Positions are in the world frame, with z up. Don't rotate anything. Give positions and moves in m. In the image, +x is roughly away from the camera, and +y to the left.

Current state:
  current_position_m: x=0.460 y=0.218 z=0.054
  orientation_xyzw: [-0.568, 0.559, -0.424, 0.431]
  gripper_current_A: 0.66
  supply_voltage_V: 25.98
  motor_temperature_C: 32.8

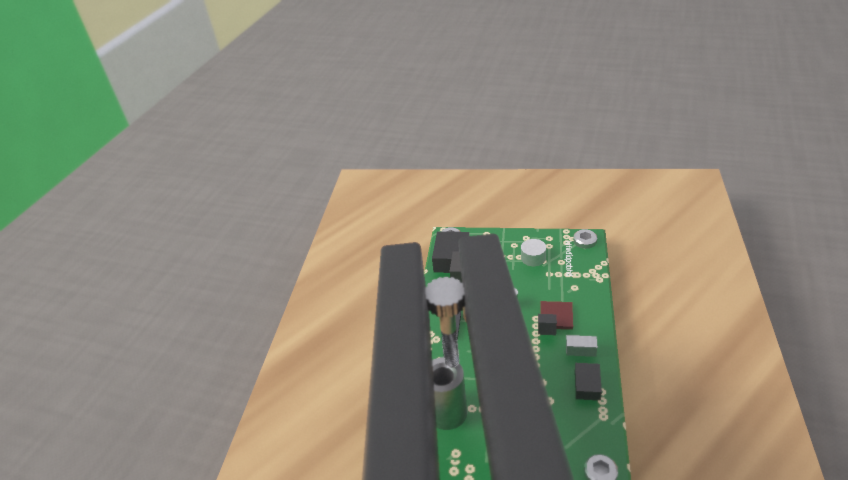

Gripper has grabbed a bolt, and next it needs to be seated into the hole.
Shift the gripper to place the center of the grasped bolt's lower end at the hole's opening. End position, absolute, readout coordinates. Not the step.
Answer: x=0.457 y=0.220 z=0.054
